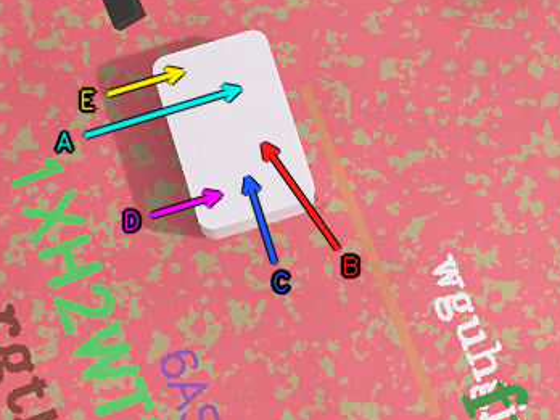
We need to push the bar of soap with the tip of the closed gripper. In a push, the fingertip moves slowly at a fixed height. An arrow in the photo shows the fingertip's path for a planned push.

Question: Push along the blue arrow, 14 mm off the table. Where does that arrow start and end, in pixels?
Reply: From [274, 261] to [247, 178]

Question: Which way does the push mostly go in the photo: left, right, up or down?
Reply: up

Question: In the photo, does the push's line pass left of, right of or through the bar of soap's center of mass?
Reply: Through it

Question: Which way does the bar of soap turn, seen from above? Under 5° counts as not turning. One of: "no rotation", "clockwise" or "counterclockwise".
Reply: no rotation
